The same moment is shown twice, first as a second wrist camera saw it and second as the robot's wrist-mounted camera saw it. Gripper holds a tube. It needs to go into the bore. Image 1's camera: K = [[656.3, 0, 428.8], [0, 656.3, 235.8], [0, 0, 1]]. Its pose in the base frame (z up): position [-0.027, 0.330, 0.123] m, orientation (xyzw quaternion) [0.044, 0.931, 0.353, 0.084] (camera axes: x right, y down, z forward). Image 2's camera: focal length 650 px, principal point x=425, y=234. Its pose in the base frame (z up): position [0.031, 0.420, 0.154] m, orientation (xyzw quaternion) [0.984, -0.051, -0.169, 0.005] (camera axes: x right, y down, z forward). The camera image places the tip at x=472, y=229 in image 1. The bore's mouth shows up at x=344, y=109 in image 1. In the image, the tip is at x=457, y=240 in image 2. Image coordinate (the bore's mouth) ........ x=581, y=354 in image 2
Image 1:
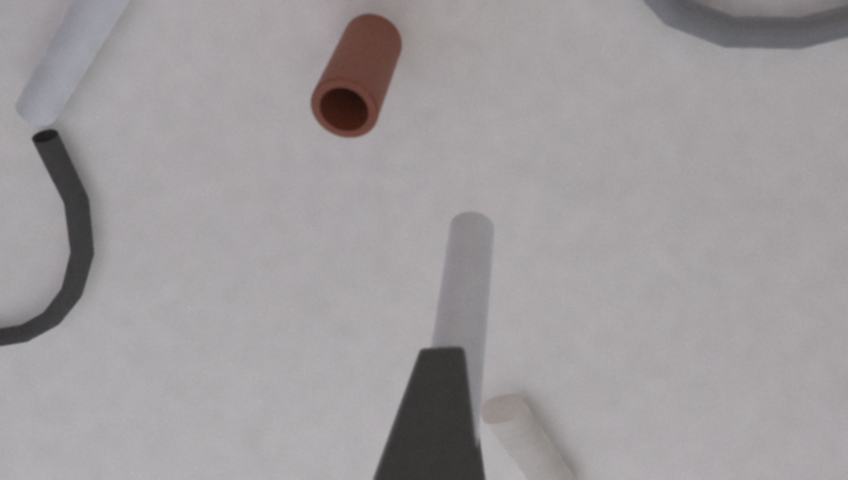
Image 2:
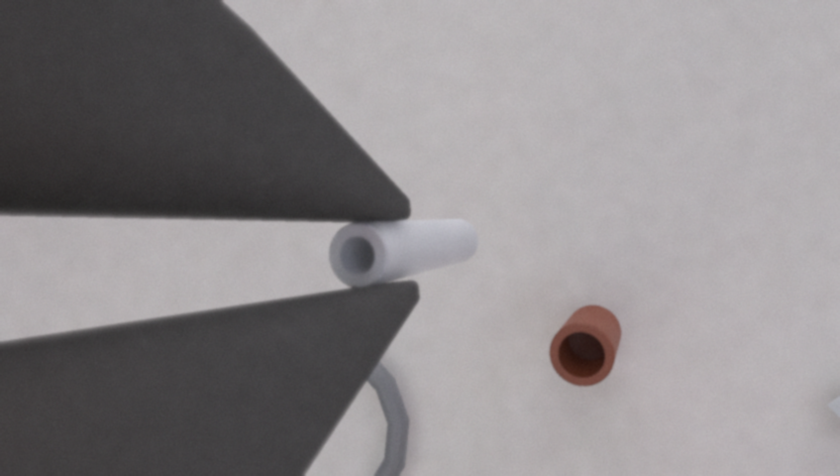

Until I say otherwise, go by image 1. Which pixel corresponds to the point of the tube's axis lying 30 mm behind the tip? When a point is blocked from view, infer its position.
x=459, y=340
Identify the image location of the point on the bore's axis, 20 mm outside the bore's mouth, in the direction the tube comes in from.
x=318, y=170
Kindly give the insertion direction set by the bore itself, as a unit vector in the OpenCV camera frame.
[0.13, -0.66, 0.74]
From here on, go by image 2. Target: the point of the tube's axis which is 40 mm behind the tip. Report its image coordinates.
x=384, y=251
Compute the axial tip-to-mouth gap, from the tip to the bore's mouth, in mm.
6 mm
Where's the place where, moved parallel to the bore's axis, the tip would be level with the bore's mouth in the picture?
x=464, y=240
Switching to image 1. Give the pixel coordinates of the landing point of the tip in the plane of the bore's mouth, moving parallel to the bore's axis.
x=474, y=211
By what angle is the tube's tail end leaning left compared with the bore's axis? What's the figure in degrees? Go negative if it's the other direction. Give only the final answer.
0
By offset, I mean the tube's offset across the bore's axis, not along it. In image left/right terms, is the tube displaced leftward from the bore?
No
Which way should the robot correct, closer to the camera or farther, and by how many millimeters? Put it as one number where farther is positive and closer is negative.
-17 mm
